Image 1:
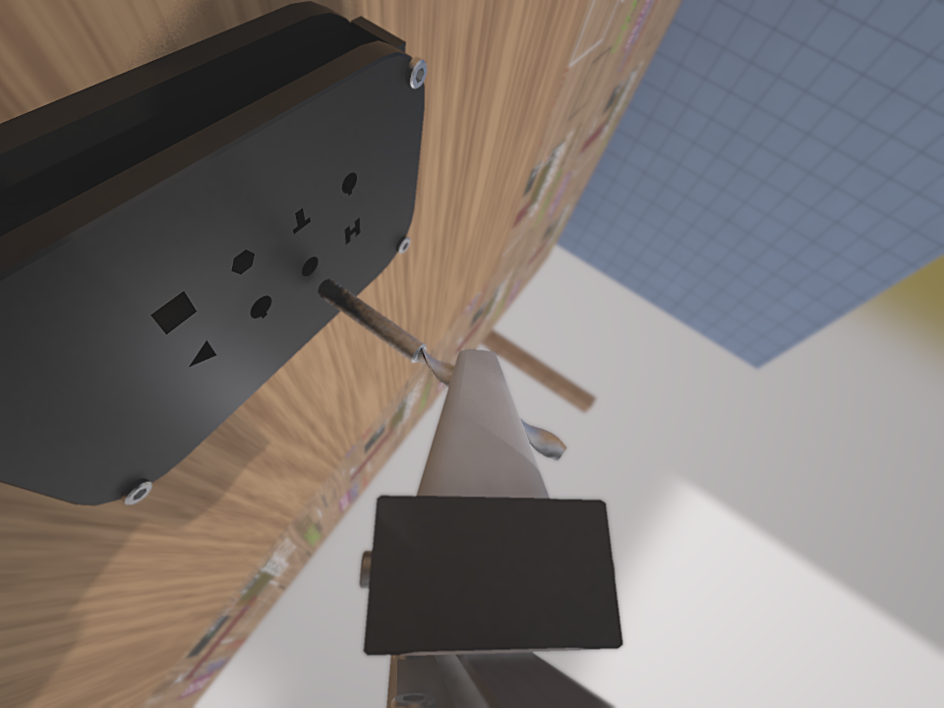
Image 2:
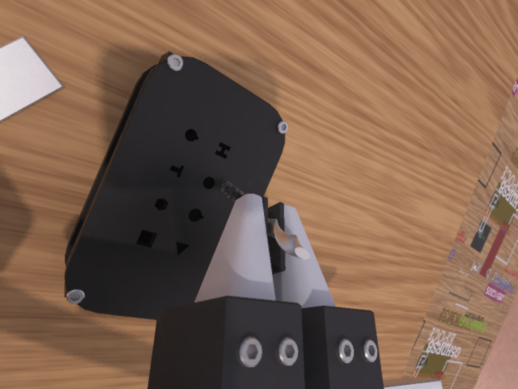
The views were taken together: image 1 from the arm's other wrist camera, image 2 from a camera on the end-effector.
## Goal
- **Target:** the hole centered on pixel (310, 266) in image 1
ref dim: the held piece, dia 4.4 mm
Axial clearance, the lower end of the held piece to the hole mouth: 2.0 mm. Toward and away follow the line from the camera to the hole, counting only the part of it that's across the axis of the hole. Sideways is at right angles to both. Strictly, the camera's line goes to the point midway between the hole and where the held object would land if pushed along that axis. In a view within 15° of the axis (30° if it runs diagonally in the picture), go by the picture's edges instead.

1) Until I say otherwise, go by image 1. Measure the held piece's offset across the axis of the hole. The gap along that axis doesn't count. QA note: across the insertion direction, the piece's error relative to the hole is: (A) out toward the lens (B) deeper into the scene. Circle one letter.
B
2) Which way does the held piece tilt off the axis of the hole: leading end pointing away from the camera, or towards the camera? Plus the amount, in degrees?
away, 9 degrees
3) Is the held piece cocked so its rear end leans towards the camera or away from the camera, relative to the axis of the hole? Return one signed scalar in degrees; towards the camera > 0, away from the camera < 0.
9
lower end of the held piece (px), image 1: (324,286)
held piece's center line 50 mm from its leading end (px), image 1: (515,421)
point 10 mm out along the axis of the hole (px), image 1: (349,293)
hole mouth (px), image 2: (209,182)
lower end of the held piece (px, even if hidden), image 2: (226,187)
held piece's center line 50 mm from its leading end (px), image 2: (282,235)
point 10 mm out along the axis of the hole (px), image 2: (219,188)
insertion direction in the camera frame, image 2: [-0.51, -0.22, 0.83]
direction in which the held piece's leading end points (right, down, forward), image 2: [-0.37, -0.25, 0.89]
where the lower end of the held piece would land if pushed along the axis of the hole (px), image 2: (224,186)
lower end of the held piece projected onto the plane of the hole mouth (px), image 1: (317,281)
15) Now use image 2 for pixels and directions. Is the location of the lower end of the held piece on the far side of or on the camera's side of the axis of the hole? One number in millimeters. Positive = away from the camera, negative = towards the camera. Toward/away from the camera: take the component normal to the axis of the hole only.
6.1
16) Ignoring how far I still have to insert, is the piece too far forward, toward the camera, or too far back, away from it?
It's too far back.
